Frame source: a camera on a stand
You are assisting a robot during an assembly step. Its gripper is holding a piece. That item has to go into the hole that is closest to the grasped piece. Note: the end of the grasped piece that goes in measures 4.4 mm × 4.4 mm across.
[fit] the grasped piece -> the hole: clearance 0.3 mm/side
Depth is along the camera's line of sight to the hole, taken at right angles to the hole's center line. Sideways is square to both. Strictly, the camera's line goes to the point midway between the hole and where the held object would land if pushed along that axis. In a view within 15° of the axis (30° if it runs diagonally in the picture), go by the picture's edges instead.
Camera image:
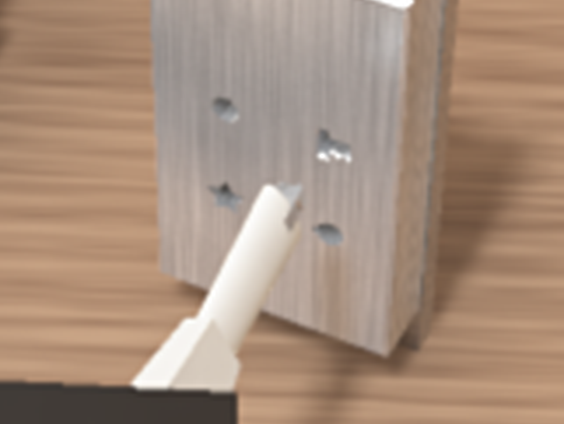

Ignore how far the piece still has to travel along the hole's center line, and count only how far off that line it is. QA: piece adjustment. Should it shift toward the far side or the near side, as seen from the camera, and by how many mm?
Far side, 5.1 mm
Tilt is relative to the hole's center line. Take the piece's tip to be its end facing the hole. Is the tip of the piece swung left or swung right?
It's swung left.
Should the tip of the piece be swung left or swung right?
It should be swung right.
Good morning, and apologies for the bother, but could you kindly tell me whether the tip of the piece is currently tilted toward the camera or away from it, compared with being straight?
Away
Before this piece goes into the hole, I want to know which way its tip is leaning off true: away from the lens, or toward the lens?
Away from the lens
